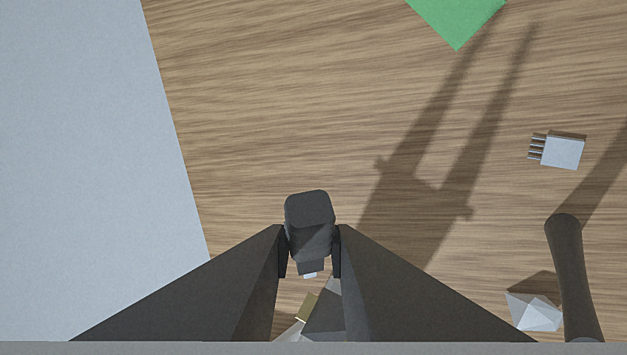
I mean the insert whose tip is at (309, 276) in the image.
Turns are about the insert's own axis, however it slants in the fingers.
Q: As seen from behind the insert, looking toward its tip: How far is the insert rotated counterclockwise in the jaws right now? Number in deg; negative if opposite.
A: 13

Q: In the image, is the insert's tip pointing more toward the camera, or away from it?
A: Away

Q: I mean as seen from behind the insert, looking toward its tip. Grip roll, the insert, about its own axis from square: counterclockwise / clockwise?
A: Counterclockwise

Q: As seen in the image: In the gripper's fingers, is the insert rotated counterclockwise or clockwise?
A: Counterclockwise
